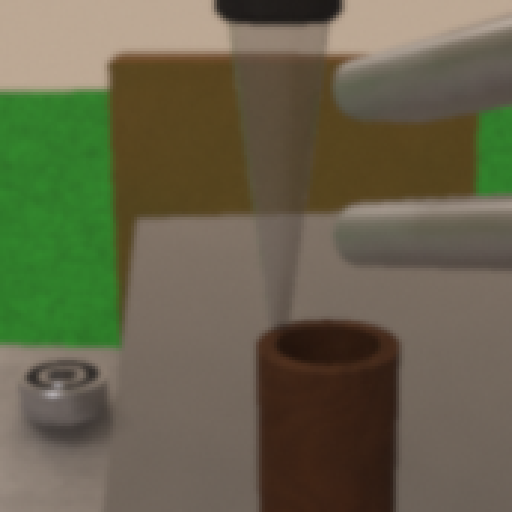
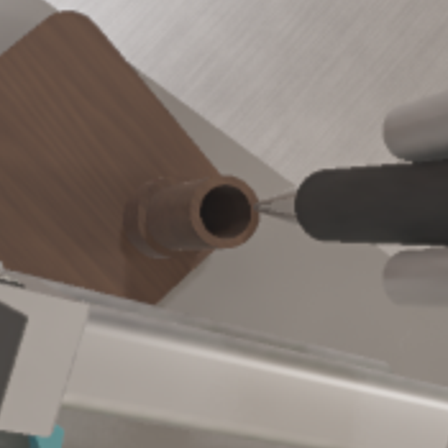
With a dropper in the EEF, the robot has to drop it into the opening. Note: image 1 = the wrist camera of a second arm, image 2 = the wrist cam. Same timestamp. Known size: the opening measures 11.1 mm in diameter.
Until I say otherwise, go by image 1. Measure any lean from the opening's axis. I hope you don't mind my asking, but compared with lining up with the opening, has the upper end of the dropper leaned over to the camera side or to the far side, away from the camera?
Far side

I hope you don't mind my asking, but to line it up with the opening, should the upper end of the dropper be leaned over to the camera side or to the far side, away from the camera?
Camera side

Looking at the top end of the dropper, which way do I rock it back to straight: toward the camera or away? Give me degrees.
Toward the camera, 2°

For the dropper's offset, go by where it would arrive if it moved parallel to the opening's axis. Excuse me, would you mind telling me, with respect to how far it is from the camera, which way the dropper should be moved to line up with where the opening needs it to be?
Nearer the camera

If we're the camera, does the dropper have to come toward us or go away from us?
toward us

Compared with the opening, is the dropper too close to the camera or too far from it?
Too far

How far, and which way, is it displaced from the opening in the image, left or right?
5 mm left

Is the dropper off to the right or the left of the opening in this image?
The left

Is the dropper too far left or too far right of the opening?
left
